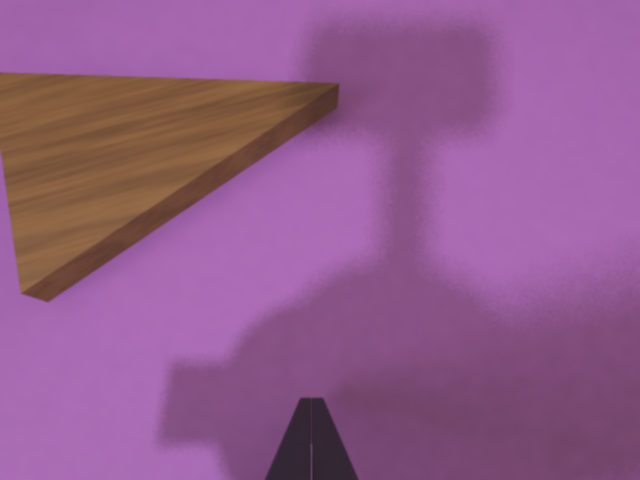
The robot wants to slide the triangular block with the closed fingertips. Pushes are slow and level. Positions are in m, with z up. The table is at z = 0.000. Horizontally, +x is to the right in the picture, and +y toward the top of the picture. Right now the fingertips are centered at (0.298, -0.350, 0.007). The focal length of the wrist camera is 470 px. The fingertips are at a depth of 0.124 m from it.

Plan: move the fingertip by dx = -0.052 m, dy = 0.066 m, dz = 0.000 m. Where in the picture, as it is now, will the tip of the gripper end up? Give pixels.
(141, 174)

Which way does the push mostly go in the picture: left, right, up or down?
up

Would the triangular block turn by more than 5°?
No.

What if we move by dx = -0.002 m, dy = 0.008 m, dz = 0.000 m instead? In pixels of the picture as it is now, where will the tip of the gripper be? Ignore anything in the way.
(305, 371)
